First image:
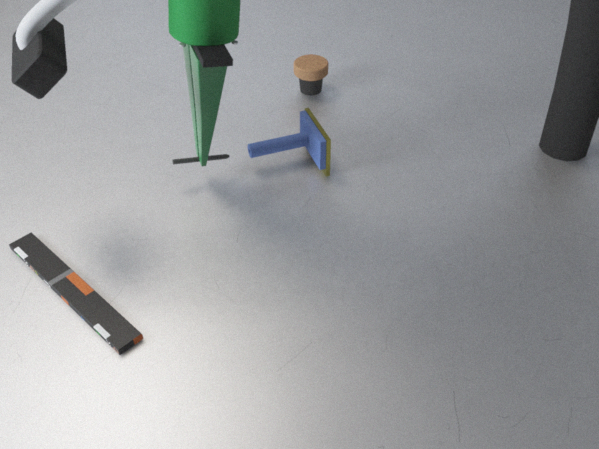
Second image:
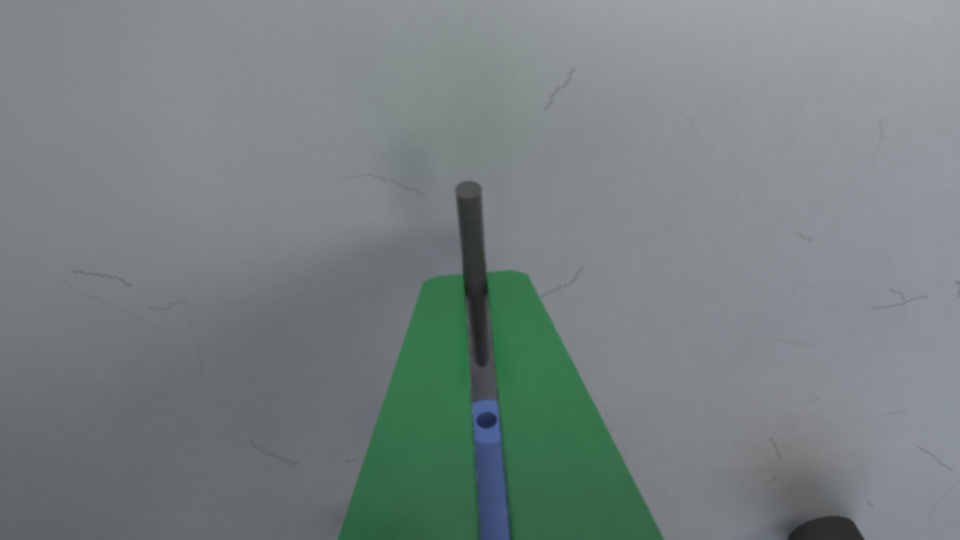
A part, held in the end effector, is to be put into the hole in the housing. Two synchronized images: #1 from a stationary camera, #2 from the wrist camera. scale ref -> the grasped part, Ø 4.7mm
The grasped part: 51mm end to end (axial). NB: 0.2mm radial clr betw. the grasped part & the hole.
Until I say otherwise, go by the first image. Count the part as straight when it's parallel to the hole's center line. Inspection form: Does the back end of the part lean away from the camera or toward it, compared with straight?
The back end leans 4° toward the camera.
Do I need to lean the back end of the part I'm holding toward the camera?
No.
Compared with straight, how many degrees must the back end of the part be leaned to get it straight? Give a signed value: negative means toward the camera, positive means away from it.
+4°
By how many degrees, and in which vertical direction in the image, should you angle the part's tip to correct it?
6° up
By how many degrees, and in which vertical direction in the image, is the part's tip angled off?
6° down
